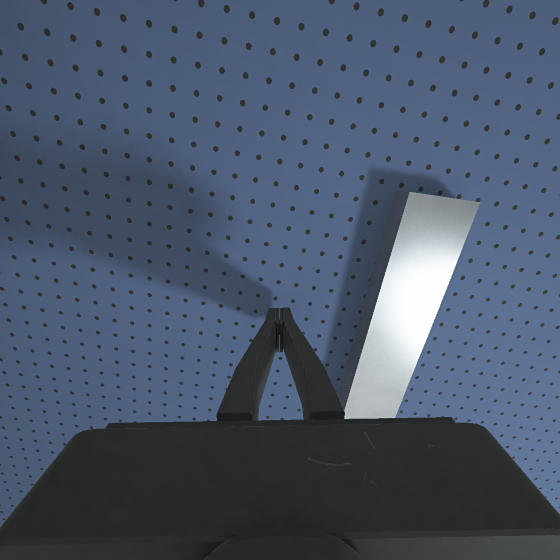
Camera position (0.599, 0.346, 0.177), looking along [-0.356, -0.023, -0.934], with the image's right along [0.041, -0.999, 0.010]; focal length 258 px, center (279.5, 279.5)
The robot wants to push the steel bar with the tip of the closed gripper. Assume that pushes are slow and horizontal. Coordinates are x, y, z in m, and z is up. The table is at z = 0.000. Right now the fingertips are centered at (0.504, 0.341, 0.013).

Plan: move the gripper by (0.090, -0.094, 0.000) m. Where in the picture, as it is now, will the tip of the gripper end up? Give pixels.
(439, 196)

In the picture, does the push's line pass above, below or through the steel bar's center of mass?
Above it

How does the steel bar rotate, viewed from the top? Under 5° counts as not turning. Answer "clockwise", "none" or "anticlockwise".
clockwise
